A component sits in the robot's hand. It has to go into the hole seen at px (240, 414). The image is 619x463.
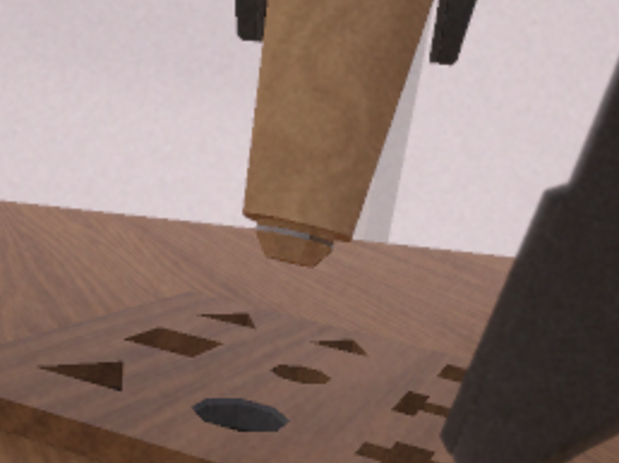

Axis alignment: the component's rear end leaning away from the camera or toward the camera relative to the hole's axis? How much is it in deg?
11.4° away

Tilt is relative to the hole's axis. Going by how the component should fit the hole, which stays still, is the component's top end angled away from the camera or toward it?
The top end is angled 11.4 degrees away from the camera.

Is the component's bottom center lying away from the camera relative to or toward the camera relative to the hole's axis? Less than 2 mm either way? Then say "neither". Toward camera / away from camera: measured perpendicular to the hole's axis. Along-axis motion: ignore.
Away

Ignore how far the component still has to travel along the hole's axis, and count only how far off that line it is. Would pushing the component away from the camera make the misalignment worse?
Yes

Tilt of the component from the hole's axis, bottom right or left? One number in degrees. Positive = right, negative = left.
-3.7

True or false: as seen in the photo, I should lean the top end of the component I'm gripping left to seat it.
True
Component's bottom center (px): [289, 262]
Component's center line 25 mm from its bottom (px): [318, 136]
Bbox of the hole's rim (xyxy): [197, 399, 283, 430]
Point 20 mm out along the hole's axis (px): [257, 310]
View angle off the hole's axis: 70.7°
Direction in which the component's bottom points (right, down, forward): [-0.22, 0.97, 0.04]

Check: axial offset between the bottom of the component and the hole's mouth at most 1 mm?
No
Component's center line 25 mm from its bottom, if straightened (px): [311, 132]
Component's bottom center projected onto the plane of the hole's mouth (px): [267, 394]
